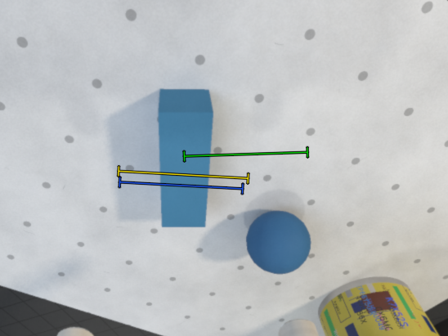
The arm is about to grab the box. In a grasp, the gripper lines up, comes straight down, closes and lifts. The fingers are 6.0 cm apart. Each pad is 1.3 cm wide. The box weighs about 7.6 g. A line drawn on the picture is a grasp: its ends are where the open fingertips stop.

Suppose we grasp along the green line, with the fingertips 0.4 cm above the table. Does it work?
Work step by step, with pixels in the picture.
Open fingertips: (184, 156) and (307, 152)
Way in: a finger hits the box at (182, 174).
Answer: No
